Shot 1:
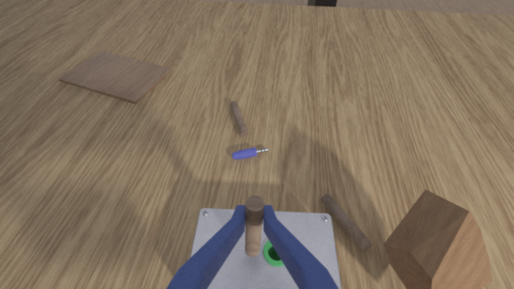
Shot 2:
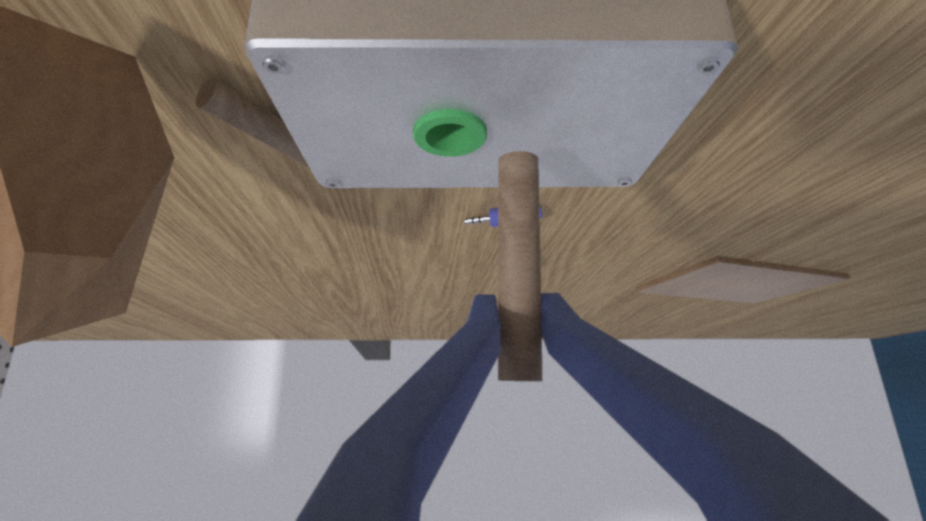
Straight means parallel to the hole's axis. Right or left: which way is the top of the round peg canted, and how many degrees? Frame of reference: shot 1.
Right, 1.8 degrees

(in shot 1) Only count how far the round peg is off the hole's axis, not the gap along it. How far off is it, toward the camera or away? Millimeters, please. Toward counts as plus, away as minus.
+3.3 mm

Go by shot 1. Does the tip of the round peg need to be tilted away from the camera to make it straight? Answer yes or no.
yes

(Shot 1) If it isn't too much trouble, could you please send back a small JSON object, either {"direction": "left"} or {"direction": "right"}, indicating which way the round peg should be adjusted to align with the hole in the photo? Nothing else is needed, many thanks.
{"direction": "right"}

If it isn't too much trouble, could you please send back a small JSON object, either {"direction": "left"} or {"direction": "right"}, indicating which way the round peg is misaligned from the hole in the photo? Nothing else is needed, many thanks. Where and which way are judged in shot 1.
{"direction": "left"}

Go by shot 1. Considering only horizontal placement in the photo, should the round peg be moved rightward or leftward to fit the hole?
It should be moved rightward.
